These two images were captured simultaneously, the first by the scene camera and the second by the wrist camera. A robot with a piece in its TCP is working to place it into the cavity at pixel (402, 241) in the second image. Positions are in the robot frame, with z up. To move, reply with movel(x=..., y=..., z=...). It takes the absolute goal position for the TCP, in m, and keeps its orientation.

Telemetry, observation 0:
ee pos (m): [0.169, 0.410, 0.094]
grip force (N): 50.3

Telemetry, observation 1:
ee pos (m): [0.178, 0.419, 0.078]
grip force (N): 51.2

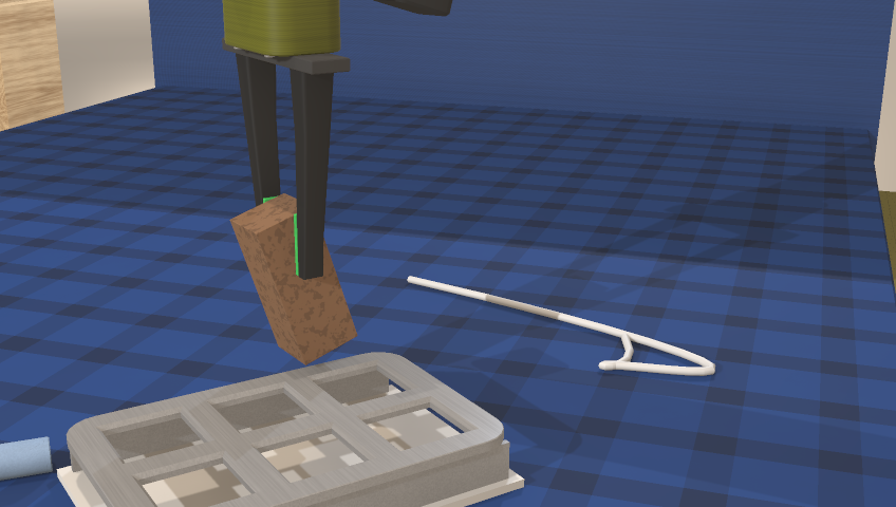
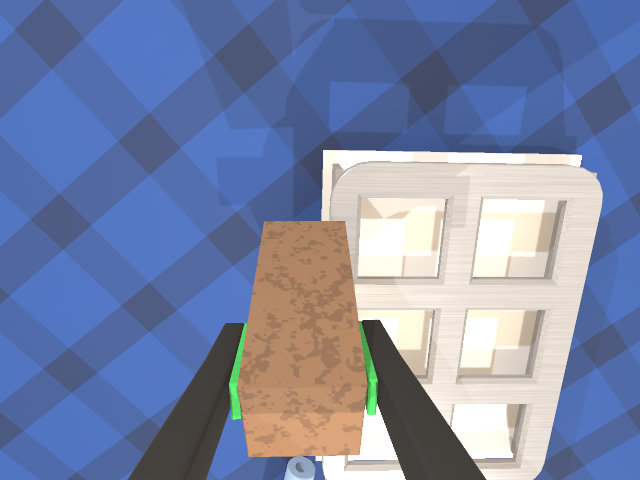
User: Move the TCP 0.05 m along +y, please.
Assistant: movel(x=0.178, y=0.469, z=0.078)

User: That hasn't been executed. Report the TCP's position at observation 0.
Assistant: [0.169, 0.410, 0.094]

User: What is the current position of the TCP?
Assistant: [0.178, 0.419, 0.078]
